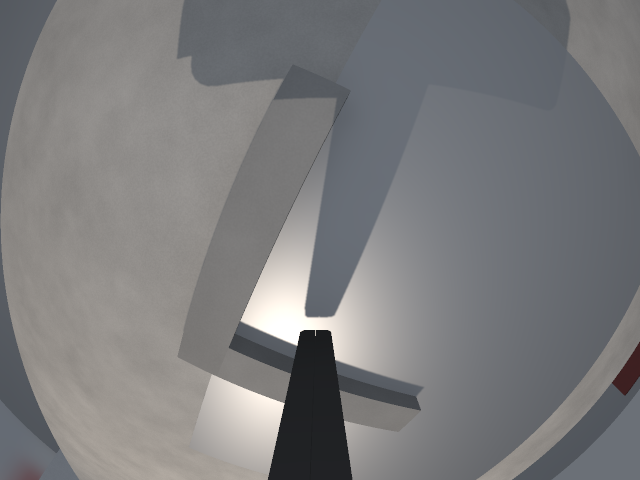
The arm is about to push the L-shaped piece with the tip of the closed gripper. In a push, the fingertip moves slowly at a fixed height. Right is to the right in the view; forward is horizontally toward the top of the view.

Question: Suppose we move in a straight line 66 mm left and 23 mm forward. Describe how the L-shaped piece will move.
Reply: It slides along with almost no turn.

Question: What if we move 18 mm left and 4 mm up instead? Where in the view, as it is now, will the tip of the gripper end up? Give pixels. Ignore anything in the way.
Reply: [270, 337]

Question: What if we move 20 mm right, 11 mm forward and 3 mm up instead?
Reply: [366, 314]

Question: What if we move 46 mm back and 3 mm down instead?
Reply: [316, 399]
